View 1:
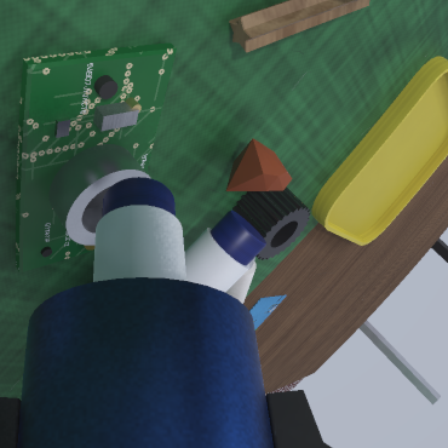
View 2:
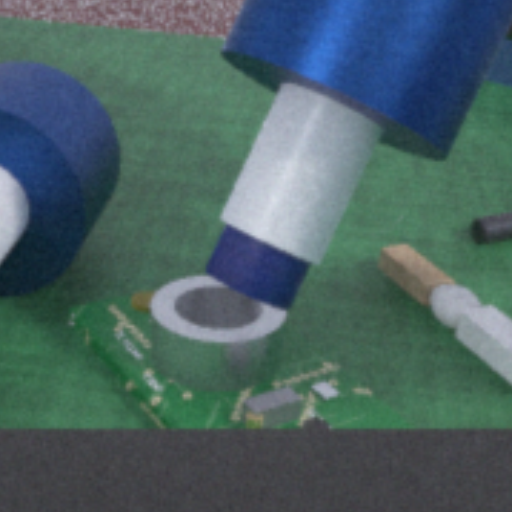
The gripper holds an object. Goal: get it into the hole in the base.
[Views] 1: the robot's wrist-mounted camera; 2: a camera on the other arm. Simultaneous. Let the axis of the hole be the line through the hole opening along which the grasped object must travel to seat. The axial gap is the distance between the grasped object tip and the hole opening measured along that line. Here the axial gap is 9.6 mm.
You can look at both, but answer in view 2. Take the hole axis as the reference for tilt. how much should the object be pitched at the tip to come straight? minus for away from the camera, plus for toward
-22°
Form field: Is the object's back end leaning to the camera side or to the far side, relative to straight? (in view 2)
The back end leans 22° to the far side.
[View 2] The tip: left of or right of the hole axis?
right
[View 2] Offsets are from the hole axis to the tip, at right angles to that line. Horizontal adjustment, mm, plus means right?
-5.5 mm
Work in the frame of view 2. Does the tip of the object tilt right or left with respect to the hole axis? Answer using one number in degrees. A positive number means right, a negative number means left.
-21
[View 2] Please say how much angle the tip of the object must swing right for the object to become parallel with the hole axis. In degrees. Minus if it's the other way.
21
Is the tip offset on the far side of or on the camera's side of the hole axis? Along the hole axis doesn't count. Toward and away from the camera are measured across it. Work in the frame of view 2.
camera's side
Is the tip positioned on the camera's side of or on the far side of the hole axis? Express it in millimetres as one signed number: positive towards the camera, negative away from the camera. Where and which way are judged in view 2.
10.3
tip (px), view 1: [138, 200]
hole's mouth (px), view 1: [111, 209]
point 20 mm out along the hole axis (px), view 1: [148, 258]
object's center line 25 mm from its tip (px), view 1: [139, 281]
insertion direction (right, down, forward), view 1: [-0.57, -0.59, 0.58]
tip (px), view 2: [246, 291]
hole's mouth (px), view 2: [218, 306]
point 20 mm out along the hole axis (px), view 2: [224, 220]
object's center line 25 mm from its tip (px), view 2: [300, 175]
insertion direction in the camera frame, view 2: [-0.08, 0.88, 0.46]
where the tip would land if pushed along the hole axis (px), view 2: [243, 333]
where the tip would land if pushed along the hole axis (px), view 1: [120, 177]
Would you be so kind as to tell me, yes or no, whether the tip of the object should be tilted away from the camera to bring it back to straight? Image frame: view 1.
No
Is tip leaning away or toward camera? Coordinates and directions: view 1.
away
